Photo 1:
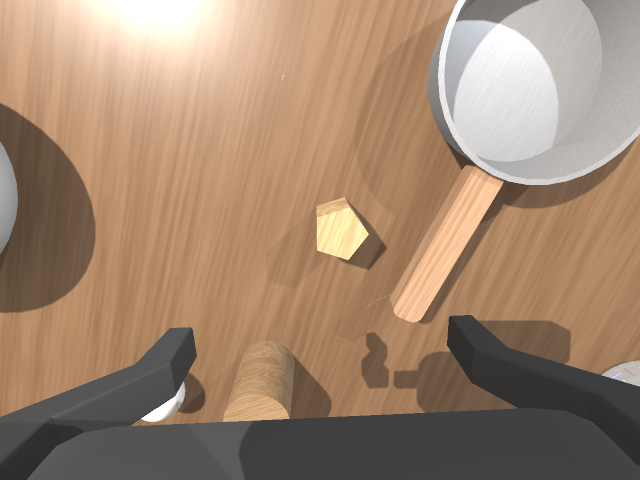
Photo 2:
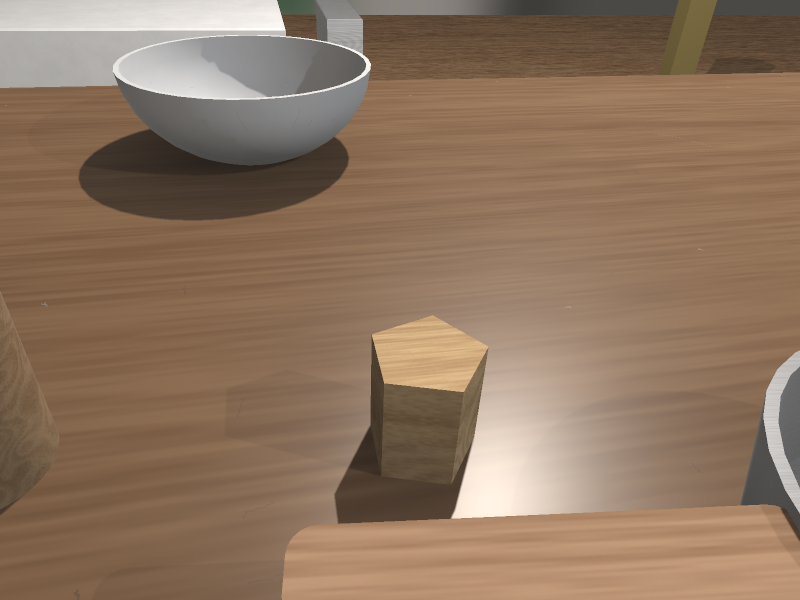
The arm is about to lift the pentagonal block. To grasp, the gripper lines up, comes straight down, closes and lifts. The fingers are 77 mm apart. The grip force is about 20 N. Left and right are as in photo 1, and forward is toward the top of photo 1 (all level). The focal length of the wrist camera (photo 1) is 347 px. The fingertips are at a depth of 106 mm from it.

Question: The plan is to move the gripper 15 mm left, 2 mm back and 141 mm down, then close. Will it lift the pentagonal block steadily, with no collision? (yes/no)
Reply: no

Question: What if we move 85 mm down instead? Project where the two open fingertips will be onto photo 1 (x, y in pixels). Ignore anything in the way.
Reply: [246, 253] and [389, 247]

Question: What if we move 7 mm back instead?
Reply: [197, 362] and [445, 351]

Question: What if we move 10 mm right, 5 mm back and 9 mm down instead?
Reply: [235, 338] and [465, 328]

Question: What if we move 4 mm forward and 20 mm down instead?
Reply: [212, 300] and [427, 291]

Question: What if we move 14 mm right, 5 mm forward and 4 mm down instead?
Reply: [244, 319] and [490, 308]

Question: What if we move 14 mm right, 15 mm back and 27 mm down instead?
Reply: [257, 336] and [454, 327]
